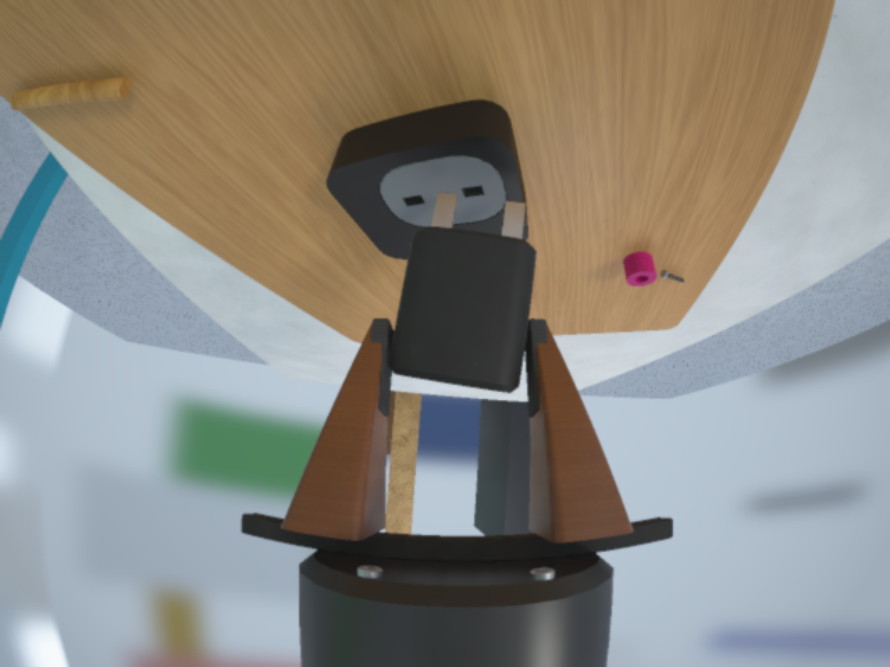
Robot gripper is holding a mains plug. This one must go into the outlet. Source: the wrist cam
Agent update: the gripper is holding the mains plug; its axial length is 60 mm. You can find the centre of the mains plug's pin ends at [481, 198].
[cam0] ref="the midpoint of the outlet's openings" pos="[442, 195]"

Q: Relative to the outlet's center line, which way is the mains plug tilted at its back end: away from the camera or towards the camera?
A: away
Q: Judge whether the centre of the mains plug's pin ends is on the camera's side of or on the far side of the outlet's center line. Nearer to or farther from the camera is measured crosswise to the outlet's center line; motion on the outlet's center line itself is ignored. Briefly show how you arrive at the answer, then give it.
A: Tip at [481, 198], outlet at [442, 195]
Gap along the axis ≈ 7.0 mm
Pushed straight in, it lands at [481, 183]
Its miss has a component of 14.3 px towards the camera
Scale that way ≈ 1.91 px/mm
Offset = 14.3 / 1.91 = 7.5 mm
Answer: camera's side
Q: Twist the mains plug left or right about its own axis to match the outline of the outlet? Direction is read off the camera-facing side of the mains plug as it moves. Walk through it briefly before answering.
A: Across its tip, its midline runs from [438, 193] to [524, 205]
Matched to the outlet, that would run from [441, 199] to [524, 200]
So it's rolled about 15° right
Answer: left
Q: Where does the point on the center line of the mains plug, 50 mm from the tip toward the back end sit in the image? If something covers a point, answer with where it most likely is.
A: [458, 351]
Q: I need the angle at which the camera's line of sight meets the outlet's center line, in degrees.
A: 49°
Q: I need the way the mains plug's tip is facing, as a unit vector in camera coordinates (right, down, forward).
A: [0.16, -0.98, 0.11]
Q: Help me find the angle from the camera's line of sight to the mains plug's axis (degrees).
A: 61°
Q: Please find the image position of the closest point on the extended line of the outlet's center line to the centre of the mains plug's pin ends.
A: [441, 210]
